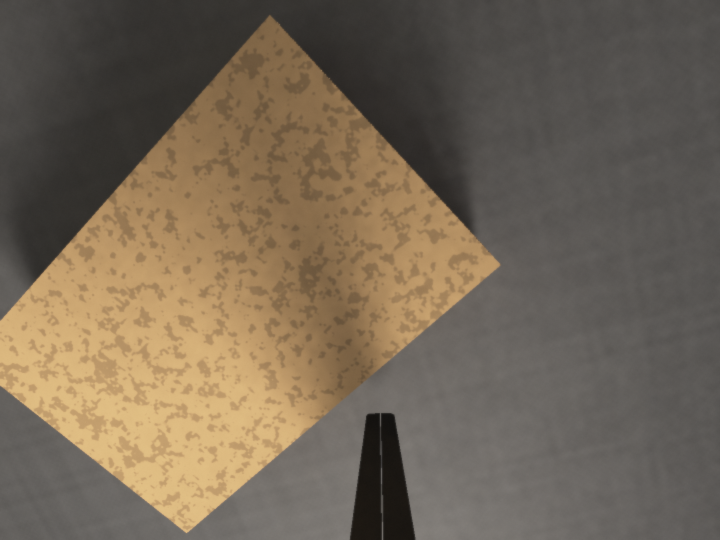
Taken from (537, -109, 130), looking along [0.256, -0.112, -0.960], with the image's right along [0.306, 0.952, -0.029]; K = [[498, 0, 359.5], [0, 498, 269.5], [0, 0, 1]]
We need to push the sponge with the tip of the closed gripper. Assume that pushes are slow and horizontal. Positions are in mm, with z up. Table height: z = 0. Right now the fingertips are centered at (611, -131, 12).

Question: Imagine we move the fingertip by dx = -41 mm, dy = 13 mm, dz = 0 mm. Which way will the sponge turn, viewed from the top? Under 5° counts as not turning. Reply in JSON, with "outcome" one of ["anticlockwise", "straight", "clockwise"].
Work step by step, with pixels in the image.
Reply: The push goes from (380, 423) to (381, 272).
In the image, it goes mostly up.
The center of mass is at (238, 293). Projected to the push's height, it's at (241, 290).
The push's line passes right of the center of mass.
Pushing up, right of the center of mass, turns it counterclockwise.
Answer: {"outcome": "anticlockwise"}

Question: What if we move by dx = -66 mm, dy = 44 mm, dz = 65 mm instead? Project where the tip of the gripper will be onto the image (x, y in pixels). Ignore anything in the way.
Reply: (610, 137)

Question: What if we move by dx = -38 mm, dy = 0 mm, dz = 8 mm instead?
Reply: (332, 307)
